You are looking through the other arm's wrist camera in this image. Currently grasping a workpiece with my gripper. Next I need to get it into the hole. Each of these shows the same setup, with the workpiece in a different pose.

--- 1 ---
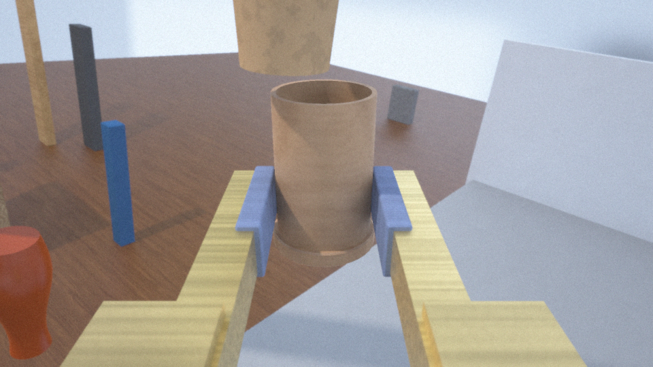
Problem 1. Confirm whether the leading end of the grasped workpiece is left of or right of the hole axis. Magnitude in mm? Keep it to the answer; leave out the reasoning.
left, 10 mm

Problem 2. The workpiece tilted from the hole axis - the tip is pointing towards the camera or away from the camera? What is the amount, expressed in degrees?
0°

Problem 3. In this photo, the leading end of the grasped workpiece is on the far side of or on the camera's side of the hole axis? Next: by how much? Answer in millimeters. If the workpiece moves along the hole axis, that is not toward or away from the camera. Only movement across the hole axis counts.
camera's side, 5 mm
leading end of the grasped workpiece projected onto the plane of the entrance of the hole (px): x=286, y=96
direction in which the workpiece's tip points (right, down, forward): [-0.06, 0.90, 0.43]

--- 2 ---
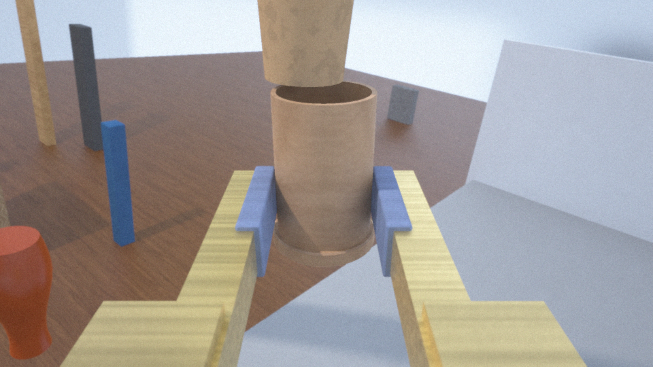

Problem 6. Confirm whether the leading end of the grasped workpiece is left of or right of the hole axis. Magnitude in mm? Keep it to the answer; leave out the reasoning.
left, 5 mm

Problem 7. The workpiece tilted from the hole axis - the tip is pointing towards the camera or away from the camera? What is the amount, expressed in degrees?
towards, 1°

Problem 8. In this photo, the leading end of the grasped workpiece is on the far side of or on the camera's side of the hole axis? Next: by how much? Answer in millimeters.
far side, 9 mm
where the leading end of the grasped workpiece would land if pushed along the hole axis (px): x=304, y=83
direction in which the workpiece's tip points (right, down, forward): [-0.04, 0.91, 0.42]

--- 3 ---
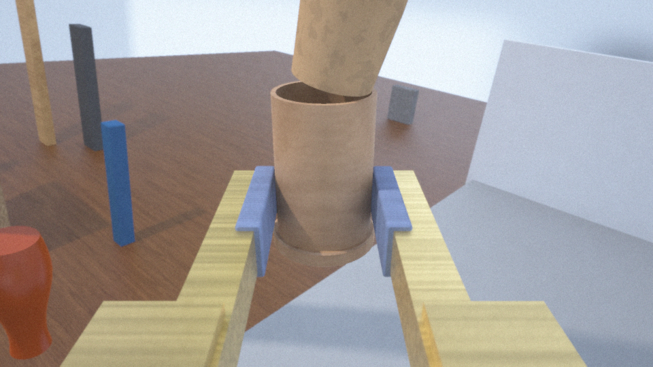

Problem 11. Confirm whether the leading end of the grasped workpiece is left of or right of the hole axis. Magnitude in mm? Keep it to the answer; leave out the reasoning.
right, 2 mm

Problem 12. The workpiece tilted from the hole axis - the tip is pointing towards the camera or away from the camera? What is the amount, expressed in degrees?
away, 6°

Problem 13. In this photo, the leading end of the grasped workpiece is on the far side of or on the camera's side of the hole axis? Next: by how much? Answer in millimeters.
far side, 1 mm
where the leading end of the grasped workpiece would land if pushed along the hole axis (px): x=332, y=90
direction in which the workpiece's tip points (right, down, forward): [-0.24, 0.83, 0.51]

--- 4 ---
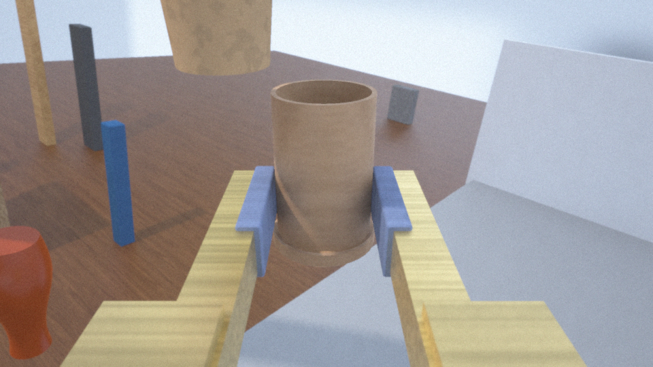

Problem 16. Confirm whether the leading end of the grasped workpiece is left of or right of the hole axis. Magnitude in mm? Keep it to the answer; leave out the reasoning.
left, 25 mm

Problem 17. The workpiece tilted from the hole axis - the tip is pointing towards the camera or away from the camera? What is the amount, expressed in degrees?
away, 3°

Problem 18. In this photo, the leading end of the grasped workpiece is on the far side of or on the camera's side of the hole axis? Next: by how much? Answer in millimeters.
camera's side, 7 mm
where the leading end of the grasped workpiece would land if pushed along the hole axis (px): x=227, y=100
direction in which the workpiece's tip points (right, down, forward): [-0.02, 0.88, 0.47]

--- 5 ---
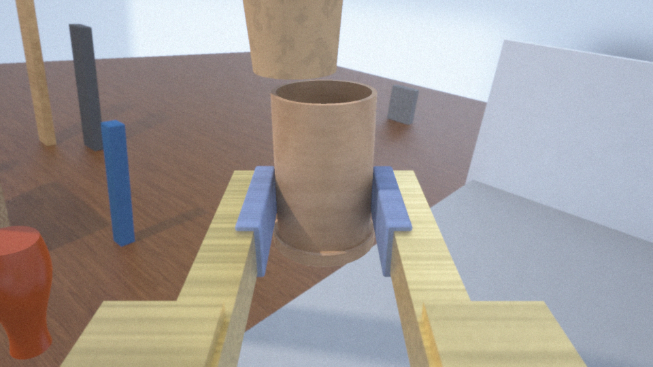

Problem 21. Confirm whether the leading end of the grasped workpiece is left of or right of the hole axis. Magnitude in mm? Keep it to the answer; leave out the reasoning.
left, 8 mm

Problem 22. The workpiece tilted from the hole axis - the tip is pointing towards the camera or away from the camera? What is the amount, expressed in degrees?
away, 1°

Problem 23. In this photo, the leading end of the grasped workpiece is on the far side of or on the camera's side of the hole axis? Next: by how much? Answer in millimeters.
far side, 2 mm
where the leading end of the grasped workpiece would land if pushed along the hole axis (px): x=295, y=89
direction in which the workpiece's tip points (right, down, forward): [0.00, 0.89, 0.45]

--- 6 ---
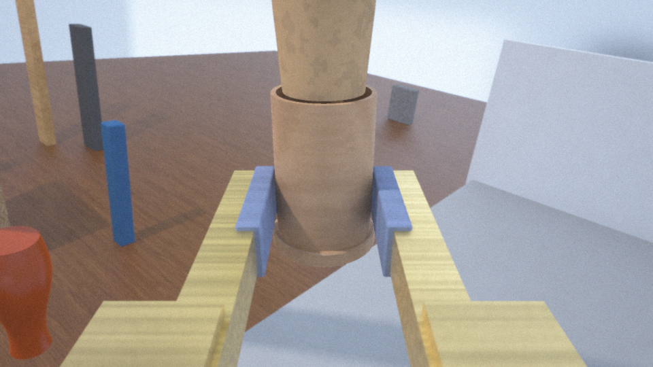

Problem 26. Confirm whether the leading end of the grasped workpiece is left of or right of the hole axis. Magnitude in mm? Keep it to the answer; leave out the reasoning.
0 mm

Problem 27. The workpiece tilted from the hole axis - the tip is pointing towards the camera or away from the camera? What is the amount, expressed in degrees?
0°

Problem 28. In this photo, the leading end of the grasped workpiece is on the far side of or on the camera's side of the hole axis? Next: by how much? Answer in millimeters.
0 mm
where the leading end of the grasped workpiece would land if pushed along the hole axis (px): x=323, y=91
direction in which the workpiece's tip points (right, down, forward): [0.00, 0.90, 0.43]

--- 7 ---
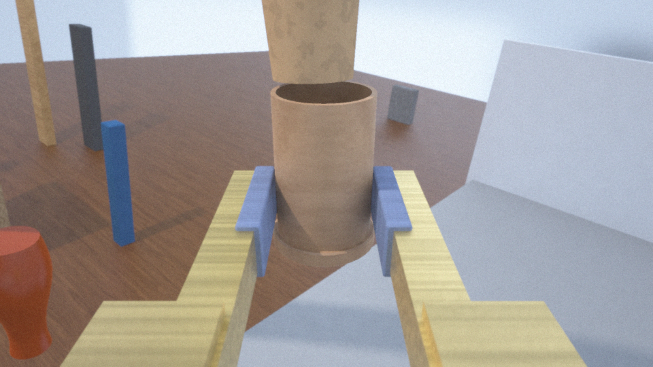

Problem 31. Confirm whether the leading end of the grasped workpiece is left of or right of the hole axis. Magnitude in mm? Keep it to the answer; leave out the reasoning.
left, 3 mm

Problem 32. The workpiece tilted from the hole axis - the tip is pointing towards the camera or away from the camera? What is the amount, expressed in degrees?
towards, 5°

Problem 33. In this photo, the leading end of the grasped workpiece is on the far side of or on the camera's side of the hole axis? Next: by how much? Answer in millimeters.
far side, 5 mm
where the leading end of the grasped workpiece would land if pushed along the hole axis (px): x=313, y=86
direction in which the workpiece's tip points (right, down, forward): [0.02, 0.93, 0.36]

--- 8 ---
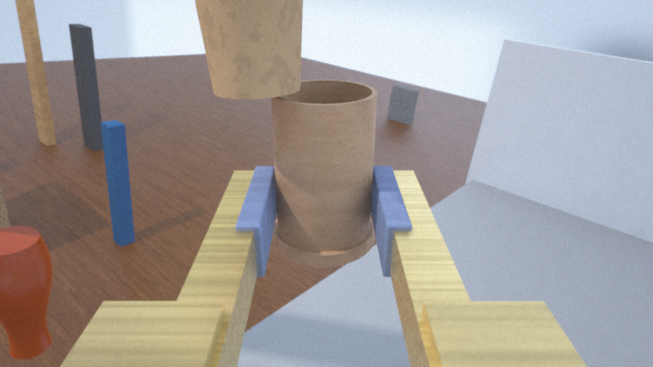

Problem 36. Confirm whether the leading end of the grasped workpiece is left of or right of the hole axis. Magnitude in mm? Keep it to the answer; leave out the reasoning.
left, 18 mm

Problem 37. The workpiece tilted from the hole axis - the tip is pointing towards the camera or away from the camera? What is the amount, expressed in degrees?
towards, 3°

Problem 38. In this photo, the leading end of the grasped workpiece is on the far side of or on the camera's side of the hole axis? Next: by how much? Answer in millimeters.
camera's side, 3 mm
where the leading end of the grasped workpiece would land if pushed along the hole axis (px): x=257, y=94
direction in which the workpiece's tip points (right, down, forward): [0.03, 0.92, 0.38]
